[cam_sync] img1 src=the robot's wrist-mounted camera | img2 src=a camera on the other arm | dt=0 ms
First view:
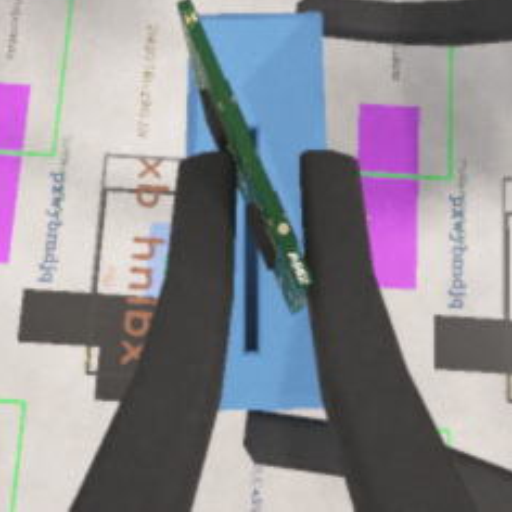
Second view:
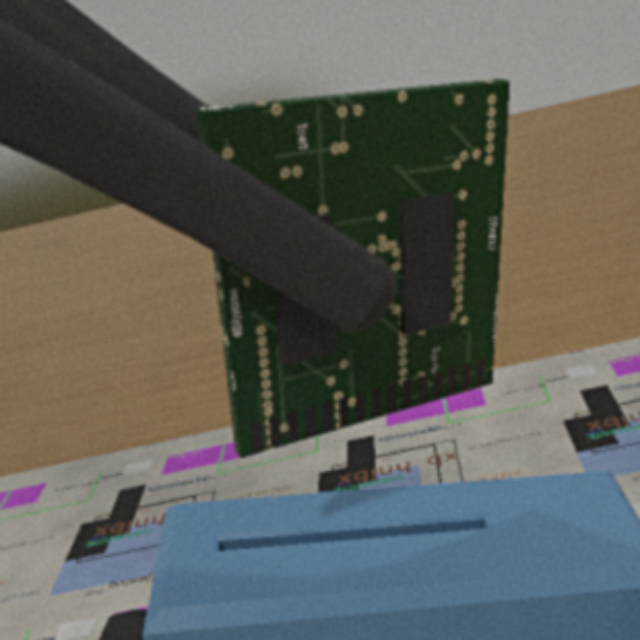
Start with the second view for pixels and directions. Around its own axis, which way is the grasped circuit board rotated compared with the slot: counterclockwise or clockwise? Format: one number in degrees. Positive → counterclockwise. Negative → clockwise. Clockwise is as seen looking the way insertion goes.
23

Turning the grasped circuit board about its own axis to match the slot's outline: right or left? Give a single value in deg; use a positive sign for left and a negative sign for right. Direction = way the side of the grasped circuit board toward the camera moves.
23

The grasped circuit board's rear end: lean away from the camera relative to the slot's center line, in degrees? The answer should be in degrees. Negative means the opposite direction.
0

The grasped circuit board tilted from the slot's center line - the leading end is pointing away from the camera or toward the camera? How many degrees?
0 degrees

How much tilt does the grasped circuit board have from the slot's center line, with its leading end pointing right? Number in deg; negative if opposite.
0

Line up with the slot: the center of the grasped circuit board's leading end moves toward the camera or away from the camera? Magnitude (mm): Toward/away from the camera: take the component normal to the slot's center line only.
Toward, 0.3 mm

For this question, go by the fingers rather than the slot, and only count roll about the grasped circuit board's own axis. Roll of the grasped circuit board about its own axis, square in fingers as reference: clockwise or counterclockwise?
Counterclockwise
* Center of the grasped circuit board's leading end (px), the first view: (247, 196)
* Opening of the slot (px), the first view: (250, 232)
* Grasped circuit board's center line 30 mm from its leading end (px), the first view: (241, 143)
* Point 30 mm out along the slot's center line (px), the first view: (246, 195)
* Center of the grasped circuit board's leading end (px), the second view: (373, 416)
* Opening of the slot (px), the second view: (355, 531)
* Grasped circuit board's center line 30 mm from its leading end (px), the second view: (367, 145)
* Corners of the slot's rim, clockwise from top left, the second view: (218, 537), (485, 515), (488, 526), (217, 548)
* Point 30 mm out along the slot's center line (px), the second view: (347, 301)
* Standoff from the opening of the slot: 15.9 mm
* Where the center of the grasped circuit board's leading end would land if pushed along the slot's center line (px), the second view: (375, 529)
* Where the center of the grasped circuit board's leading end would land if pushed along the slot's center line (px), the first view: (250, 216)
